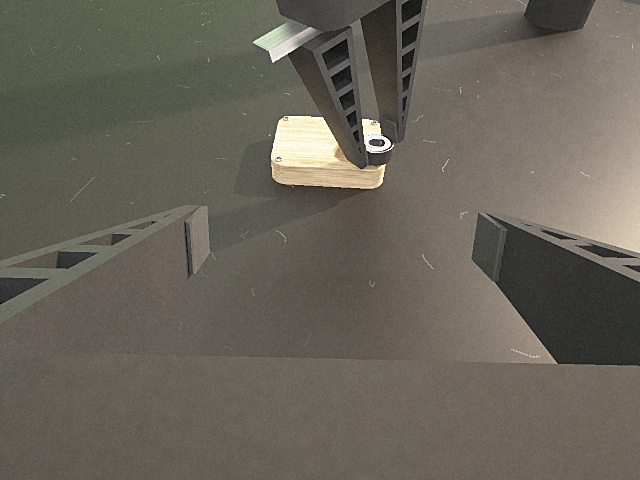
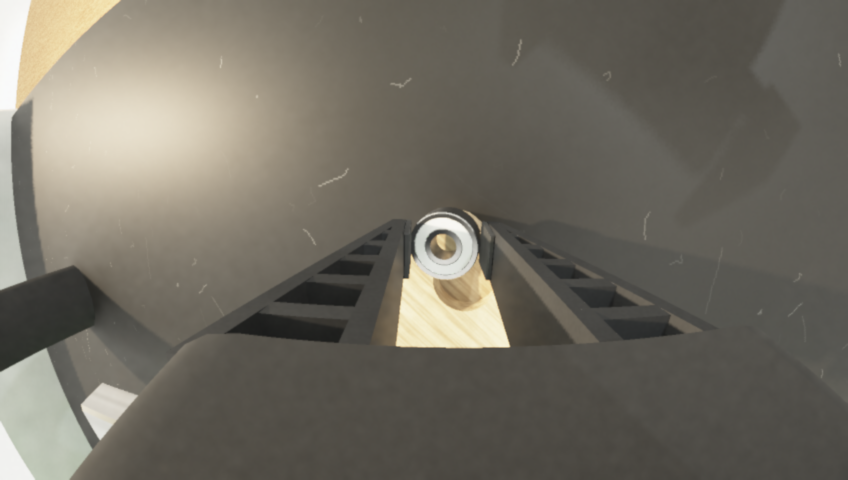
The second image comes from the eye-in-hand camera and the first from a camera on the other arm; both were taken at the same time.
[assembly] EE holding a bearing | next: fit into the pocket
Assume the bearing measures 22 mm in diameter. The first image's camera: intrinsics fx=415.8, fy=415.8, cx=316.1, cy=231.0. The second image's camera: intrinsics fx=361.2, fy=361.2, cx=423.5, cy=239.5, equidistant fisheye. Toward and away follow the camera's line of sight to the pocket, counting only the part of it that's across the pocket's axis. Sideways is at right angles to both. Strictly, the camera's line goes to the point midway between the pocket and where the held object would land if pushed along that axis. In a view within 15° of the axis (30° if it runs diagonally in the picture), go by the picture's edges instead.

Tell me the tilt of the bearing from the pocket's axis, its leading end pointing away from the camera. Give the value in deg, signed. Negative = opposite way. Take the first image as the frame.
-3

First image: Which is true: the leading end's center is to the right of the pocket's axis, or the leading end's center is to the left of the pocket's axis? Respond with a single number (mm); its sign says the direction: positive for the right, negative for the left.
15.3

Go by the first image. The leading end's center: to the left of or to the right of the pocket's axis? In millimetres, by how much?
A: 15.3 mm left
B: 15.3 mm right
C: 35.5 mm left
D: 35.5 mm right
B

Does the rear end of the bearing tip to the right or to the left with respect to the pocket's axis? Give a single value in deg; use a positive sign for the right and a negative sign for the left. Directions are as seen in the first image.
-3

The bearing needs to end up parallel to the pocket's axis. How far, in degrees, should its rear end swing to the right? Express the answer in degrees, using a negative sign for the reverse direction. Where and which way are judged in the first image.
3

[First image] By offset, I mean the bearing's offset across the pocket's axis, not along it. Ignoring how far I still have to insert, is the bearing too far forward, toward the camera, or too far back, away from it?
It's too far forward.

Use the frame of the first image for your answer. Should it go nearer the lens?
No

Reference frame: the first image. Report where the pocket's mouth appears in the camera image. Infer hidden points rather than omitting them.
[349, 152]

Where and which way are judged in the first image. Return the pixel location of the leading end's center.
[373, 155]

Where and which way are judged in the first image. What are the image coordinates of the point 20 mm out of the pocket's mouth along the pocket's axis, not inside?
[352, 125]

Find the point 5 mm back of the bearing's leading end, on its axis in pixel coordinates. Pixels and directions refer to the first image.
[374, 148]

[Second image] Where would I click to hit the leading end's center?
[448, 239]

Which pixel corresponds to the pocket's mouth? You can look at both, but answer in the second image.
[463, 282]

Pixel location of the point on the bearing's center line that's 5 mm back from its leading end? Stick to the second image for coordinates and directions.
[445, 243]

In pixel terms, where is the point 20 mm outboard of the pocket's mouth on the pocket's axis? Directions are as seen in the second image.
[454, 302]

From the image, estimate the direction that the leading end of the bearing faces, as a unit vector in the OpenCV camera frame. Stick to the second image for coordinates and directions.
[0.25, -0.27, 0.93]

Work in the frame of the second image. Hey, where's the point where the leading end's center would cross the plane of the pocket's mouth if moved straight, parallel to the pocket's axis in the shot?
[451, 236]

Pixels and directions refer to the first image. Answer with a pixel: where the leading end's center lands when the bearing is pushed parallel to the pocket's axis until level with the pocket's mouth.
[372, 162]
